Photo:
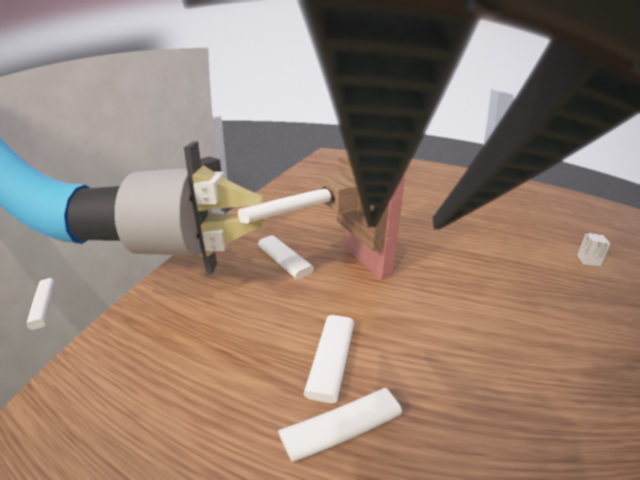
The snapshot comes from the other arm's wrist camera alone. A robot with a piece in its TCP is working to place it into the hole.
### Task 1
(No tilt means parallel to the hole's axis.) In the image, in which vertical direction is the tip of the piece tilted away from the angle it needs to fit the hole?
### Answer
Up
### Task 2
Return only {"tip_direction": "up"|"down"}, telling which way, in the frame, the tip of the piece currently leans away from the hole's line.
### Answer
{"tip_direction": "up"}
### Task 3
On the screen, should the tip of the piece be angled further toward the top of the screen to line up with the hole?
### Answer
No
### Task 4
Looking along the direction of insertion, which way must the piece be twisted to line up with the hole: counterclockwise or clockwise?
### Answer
clockwise
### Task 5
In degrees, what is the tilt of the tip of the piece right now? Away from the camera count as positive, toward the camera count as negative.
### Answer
+8.1°
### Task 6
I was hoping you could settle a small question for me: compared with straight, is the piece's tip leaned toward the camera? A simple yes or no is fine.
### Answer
No
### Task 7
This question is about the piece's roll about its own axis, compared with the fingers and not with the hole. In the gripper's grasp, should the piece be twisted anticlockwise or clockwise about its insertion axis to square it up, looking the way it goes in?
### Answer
Clockwise
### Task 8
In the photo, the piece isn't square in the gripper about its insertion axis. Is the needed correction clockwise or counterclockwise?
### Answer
Clockwise
